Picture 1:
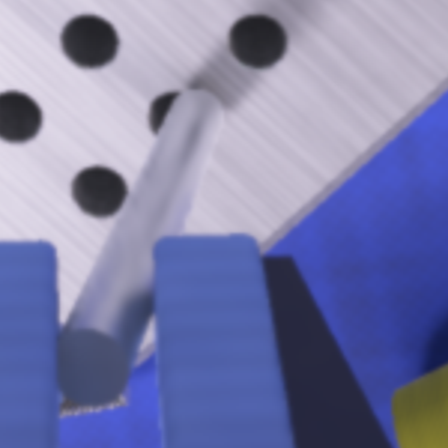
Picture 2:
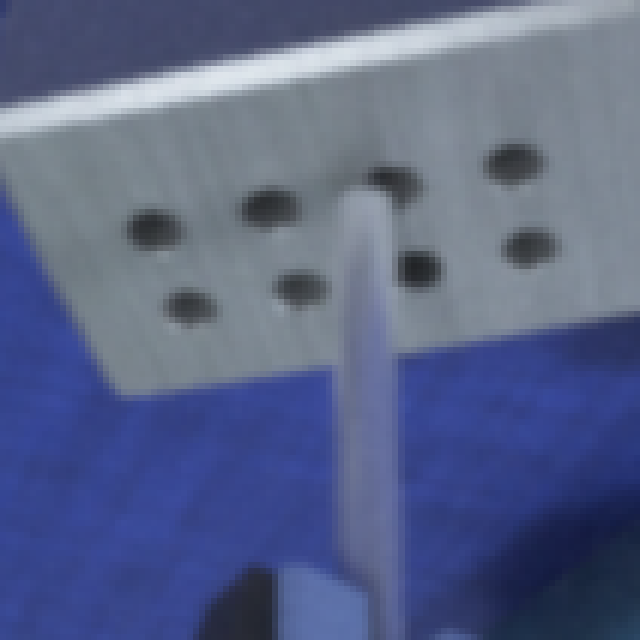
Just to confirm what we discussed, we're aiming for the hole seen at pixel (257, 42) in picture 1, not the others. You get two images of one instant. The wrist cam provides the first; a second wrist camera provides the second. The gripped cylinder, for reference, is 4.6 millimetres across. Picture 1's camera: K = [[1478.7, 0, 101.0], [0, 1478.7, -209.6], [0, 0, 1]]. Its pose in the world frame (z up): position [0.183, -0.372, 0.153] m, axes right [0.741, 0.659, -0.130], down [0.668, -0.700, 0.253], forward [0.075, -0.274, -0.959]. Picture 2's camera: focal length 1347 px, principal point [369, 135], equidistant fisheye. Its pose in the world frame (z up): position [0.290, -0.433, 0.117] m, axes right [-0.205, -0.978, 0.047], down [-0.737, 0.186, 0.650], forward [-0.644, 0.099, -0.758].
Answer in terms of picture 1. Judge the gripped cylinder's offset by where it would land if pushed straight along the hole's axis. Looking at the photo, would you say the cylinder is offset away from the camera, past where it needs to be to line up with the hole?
Yes

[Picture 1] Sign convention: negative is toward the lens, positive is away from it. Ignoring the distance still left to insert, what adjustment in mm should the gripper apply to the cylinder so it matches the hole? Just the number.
-7

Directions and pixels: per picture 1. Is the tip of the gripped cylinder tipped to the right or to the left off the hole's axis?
Right

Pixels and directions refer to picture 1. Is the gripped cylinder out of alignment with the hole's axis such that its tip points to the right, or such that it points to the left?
Right

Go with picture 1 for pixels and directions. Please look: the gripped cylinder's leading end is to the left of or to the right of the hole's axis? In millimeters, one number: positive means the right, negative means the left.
-4

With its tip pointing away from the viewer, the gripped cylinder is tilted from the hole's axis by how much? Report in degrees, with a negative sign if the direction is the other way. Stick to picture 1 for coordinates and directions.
9
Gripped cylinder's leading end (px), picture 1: [197, 115]
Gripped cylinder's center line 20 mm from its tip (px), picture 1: [159, 202]
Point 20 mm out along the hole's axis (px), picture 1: [248, 159]
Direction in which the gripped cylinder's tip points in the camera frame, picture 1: [0.20, -0.10, 0.98]
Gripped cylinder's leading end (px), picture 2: [364, 205]
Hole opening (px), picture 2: [271, 212]
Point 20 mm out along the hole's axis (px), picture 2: [270, 403]
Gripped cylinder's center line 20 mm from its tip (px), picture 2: [366, 425]
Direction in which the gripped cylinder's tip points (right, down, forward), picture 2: [-0.01, -0.77, 0.64]
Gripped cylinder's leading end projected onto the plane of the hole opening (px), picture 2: [363, 190]
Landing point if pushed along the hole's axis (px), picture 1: [198, 106]

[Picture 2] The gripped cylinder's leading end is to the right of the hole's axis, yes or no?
Yes

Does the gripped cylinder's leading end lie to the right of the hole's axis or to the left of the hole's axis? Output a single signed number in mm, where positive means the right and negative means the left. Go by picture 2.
8
